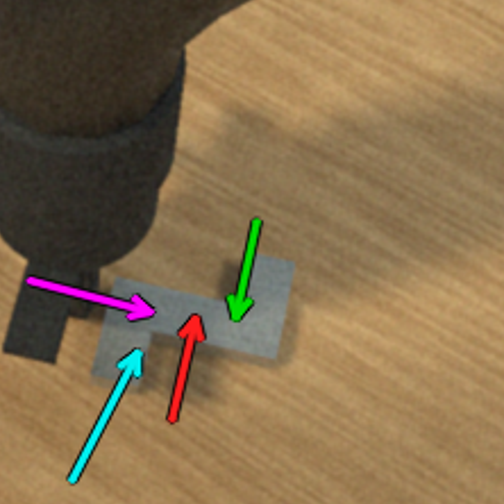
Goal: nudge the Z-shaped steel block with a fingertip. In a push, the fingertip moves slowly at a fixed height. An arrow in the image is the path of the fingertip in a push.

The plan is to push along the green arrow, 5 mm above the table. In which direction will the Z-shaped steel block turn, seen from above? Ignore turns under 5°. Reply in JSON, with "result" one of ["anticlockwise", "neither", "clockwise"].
{"result": "clockwise"}
